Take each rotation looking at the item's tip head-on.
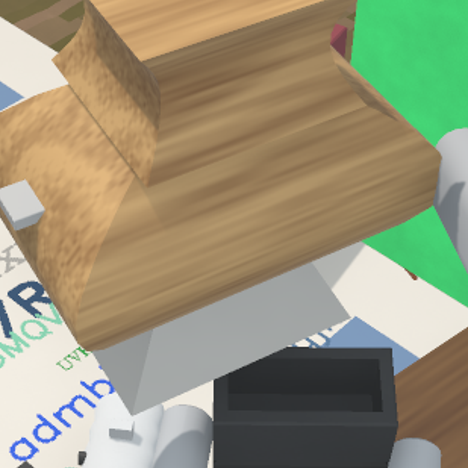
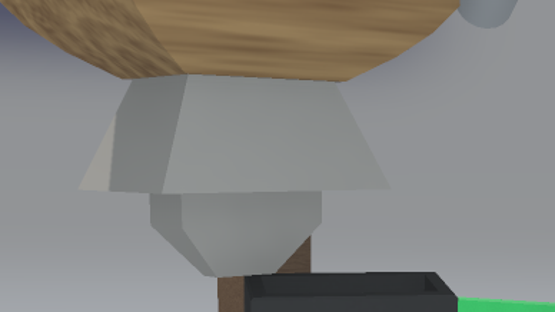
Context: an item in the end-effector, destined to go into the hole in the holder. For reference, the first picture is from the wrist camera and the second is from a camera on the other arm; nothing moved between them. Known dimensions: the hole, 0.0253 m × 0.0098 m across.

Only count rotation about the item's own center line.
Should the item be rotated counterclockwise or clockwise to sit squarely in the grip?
Counterclockwise
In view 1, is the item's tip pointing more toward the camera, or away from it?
Away
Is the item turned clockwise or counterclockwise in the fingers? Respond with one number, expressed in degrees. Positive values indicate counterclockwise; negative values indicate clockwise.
-30
